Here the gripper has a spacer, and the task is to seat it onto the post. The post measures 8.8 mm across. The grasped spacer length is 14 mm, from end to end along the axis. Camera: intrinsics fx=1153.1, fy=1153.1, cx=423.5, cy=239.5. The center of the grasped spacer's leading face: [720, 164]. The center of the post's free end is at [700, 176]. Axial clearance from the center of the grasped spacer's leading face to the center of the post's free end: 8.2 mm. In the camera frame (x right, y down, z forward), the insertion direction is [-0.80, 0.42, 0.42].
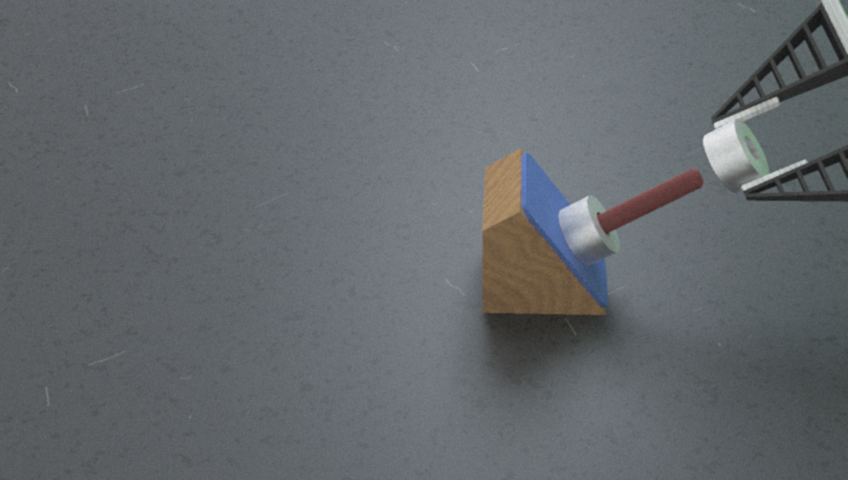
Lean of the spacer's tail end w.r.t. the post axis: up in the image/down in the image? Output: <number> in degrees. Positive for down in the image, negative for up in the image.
-1
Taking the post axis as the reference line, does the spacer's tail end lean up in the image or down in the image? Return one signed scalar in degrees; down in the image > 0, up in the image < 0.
-1
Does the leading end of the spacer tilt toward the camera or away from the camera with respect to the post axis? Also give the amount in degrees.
6° away
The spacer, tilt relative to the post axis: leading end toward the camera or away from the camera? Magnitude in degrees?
6° away
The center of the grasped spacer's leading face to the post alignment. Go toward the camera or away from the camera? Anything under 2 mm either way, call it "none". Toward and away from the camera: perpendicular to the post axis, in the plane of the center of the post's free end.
Toward
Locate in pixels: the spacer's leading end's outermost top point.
[705, 135]
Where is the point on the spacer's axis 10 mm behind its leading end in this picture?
[742, 152]
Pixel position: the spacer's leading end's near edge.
[712, 168]
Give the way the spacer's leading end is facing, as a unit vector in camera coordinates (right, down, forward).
[-0.75, 0.42, 0.51]
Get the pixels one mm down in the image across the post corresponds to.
2.5
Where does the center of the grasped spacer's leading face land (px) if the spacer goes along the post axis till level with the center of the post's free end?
[702, 173]
